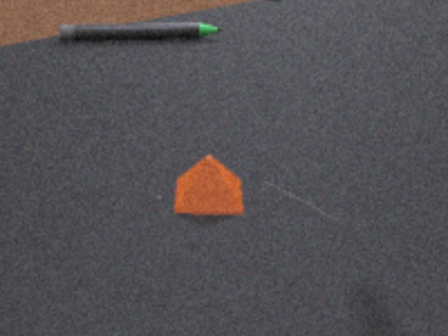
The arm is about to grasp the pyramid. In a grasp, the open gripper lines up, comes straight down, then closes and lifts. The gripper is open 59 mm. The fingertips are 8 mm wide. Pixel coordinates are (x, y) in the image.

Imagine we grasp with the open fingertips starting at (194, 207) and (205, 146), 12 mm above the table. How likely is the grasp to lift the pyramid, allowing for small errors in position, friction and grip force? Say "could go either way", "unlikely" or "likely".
could go either way
